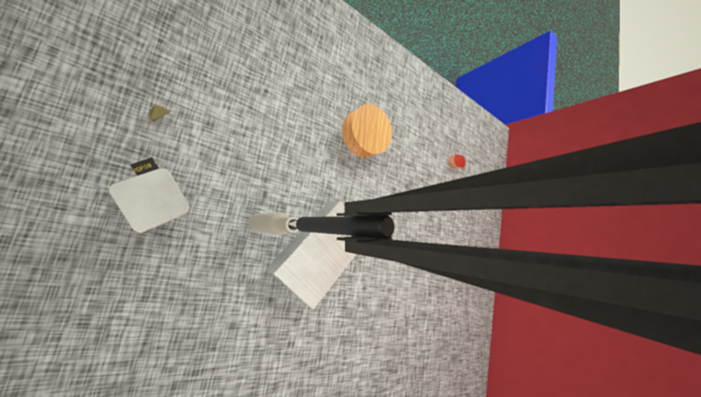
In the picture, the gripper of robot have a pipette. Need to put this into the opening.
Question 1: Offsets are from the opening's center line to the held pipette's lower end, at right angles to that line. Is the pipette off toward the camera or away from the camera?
toward the camera

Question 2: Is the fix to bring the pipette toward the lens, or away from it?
Away from the lens, 6.9 mm.

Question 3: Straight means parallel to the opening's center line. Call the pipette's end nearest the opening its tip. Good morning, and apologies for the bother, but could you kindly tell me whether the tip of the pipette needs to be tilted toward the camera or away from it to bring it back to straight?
Away

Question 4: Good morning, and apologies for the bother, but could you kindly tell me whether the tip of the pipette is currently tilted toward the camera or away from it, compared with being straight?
Toward

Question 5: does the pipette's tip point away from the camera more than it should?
no
